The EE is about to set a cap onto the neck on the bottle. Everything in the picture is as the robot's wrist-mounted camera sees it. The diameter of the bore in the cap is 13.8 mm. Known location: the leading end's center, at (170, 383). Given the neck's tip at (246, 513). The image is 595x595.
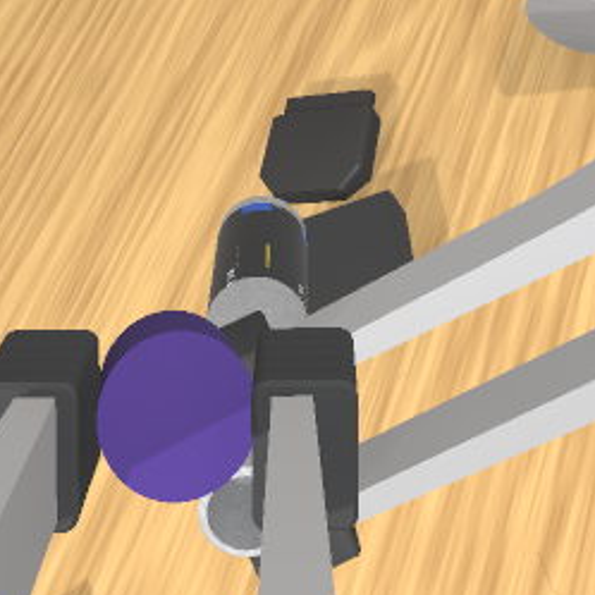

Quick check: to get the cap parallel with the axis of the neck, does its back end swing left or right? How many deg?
5° left
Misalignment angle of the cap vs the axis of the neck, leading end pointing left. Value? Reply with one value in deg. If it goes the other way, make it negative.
5
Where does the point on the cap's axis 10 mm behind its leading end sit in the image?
(174, 399)
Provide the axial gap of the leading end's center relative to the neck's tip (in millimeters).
19.7
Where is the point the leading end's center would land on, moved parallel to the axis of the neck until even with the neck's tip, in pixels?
(184, 306)
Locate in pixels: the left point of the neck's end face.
(198, 508)
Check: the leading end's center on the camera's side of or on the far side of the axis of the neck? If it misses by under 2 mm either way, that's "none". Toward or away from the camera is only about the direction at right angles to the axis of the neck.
camera's side
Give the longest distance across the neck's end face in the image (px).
97
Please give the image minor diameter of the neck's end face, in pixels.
90
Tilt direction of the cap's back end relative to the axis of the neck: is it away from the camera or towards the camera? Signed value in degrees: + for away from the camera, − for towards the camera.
-20
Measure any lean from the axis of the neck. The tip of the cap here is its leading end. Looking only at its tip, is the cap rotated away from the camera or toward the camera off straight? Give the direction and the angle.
Away from the camera, 20°
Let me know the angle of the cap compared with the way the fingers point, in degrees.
16
